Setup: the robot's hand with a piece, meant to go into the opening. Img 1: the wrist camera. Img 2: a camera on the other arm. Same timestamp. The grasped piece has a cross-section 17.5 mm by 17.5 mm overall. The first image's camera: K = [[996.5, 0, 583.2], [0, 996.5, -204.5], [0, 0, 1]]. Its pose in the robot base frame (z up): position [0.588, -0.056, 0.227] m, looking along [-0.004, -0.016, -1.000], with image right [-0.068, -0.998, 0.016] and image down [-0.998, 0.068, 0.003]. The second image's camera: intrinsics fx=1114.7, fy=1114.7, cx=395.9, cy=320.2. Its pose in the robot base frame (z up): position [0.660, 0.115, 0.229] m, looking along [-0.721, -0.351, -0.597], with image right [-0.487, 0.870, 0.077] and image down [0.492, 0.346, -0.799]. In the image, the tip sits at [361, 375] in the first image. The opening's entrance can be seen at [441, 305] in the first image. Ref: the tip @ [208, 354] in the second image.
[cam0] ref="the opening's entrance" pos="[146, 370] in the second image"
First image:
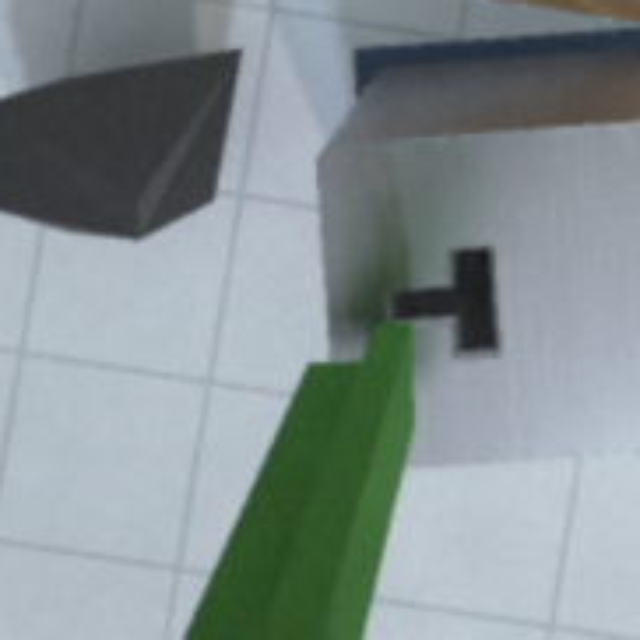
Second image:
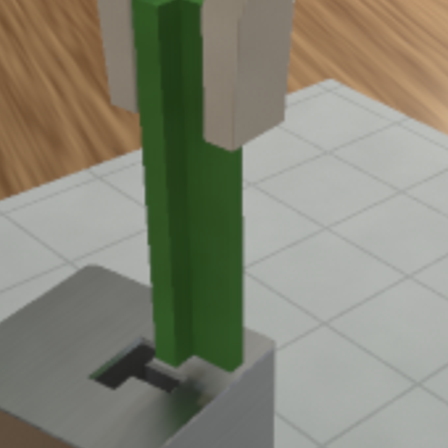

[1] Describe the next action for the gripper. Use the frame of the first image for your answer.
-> Turn the piece 3 degrees anticlockwise, as seen from its rear end. Move the piece 9.6 mm to the right and 11.7 mm toward the viewer. Then guide it straight in.

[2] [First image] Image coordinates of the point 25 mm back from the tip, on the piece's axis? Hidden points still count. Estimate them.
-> [324, 478]

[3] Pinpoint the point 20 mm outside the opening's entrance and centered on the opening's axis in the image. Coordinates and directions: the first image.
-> [425, 372]

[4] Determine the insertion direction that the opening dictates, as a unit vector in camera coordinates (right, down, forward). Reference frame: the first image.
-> [-0.02, 0.00, 1.00]

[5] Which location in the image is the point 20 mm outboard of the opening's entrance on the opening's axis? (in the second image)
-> [141, 304]

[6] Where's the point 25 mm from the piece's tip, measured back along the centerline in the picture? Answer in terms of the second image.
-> [205, 267]

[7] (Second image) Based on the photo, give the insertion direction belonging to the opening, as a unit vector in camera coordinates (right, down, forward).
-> [-0.08, 0.80, 0.60]

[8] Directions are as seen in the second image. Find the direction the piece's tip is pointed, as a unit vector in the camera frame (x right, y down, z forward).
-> [-0.08, 0.80, 0.60]

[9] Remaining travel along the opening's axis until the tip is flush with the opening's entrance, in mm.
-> 6.2 mm

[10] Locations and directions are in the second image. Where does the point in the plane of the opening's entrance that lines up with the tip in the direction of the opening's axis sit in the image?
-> [209, 374]

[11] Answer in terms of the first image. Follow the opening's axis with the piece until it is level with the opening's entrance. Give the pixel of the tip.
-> [368, 354]
